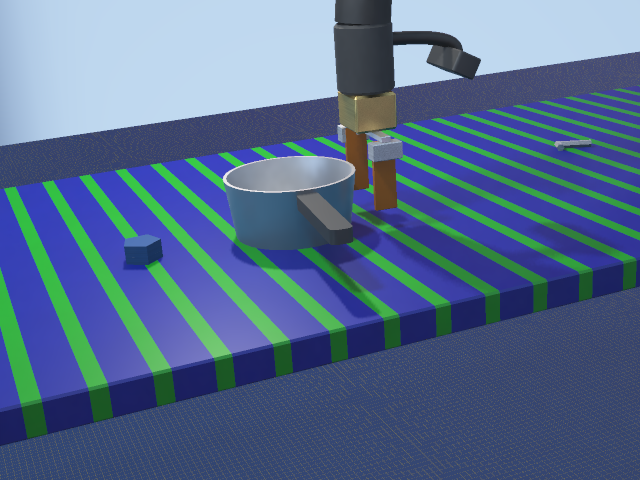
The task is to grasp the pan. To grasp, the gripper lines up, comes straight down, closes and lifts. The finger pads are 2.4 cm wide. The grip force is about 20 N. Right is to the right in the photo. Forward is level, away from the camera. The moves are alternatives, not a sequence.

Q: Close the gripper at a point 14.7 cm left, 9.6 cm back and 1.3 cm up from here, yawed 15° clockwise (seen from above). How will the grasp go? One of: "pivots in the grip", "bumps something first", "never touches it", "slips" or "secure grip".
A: bumps something first

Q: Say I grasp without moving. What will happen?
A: The fingers miss it, and close on air.

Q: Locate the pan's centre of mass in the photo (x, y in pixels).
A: (293, 210)

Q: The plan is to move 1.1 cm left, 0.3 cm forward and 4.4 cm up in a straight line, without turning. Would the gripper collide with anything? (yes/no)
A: no

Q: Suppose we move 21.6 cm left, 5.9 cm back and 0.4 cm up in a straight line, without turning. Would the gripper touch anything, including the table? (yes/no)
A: yes
